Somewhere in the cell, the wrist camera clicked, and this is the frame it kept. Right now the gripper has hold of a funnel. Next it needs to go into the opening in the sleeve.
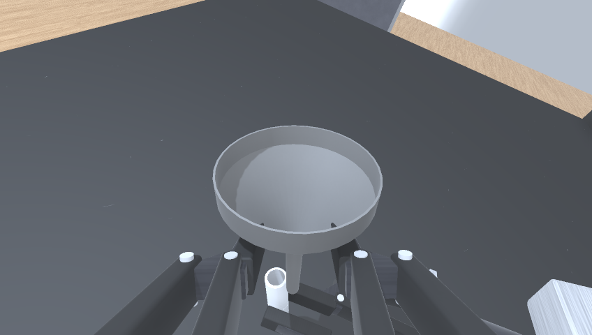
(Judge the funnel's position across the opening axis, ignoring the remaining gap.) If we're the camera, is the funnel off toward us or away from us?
toward us
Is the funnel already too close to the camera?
Yes
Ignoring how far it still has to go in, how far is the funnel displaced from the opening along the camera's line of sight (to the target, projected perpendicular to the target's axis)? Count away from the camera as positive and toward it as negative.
-8 mm
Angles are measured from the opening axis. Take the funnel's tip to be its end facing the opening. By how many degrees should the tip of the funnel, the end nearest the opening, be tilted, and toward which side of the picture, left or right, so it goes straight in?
2° to the right
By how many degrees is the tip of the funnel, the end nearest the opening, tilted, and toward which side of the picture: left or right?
2° to the left
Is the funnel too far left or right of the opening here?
right
